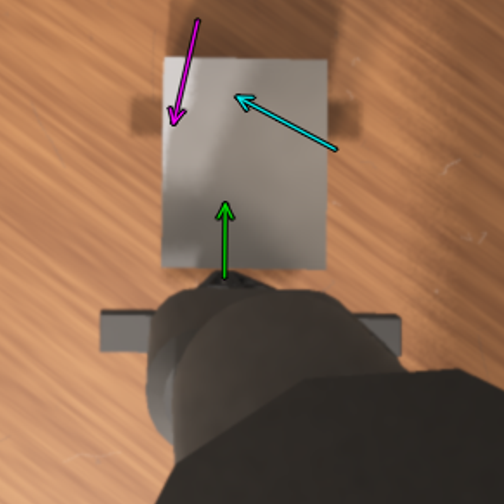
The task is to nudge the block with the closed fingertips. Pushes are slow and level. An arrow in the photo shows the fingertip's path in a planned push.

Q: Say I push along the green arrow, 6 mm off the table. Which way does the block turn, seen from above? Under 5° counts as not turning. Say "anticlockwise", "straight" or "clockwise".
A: straight
